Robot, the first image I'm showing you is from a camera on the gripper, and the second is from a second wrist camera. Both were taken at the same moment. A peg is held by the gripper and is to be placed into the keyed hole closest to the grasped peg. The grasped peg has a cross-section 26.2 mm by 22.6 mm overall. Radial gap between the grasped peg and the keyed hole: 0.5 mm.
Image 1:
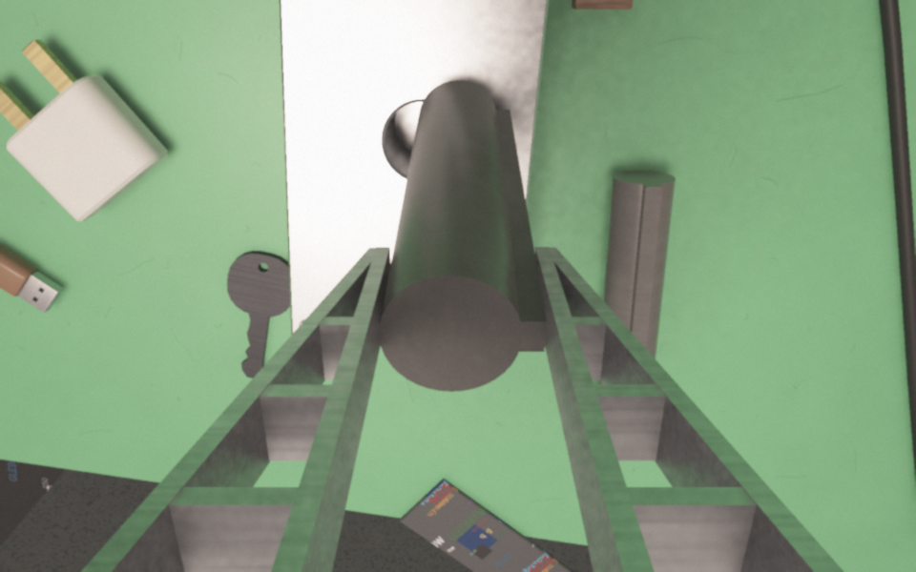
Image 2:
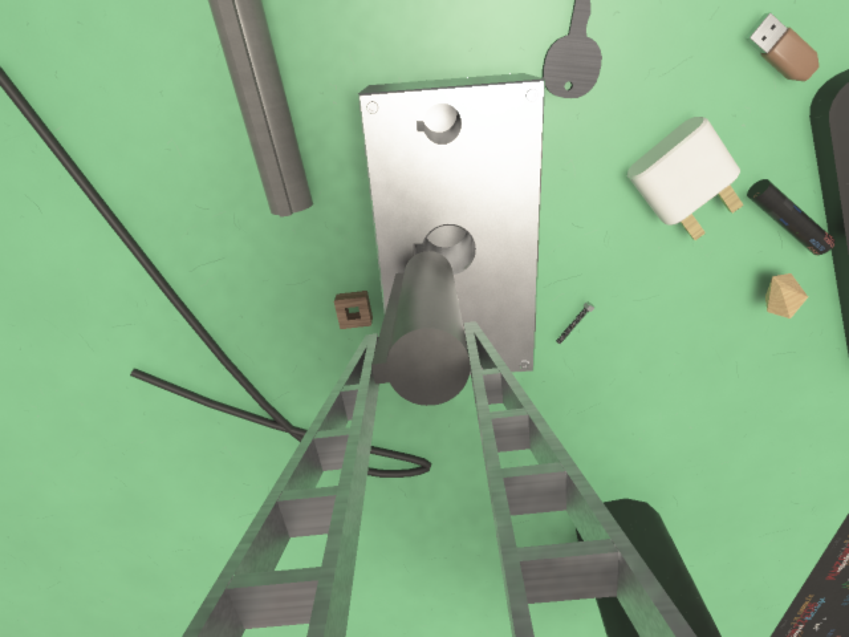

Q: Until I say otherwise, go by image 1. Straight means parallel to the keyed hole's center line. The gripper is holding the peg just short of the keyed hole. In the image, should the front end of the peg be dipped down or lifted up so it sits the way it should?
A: down

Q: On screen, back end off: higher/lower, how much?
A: Lower, 10°

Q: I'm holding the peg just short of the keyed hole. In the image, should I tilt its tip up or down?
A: Down

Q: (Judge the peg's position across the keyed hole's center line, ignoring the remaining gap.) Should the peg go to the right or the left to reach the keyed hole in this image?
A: The left

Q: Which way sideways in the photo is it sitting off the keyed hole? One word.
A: right

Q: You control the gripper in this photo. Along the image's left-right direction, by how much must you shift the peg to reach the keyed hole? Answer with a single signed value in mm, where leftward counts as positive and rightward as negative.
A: +10.6 mm

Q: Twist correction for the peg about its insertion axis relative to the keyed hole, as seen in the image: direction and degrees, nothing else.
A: clockwise 4°

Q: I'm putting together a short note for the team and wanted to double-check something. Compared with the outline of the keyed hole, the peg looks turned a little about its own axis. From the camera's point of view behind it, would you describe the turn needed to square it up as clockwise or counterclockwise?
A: Clockwise

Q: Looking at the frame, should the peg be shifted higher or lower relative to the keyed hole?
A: Lower
